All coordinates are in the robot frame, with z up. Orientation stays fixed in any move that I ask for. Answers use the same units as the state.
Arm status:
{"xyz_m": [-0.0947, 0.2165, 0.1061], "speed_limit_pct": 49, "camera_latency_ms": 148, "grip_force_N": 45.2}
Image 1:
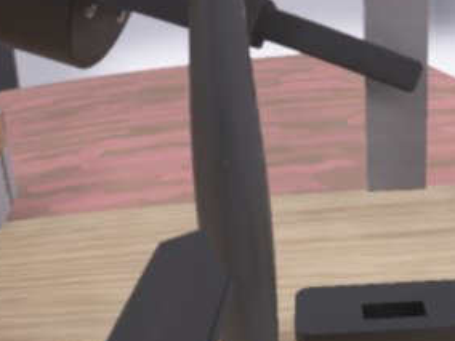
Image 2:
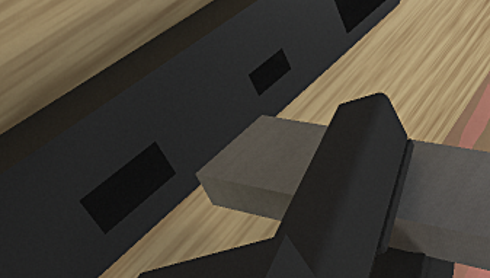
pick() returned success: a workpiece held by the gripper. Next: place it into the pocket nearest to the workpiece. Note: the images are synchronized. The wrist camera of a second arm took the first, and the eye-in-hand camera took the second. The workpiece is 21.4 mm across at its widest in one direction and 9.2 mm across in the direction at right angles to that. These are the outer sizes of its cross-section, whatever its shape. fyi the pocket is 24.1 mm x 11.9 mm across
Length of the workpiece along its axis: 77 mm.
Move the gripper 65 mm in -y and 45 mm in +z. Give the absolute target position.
[-0.0947, 0.1515, 0.1511]

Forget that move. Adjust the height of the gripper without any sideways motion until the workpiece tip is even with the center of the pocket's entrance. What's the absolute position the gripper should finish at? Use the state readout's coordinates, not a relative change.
[-0.0947, 0.2165, 0.0615]
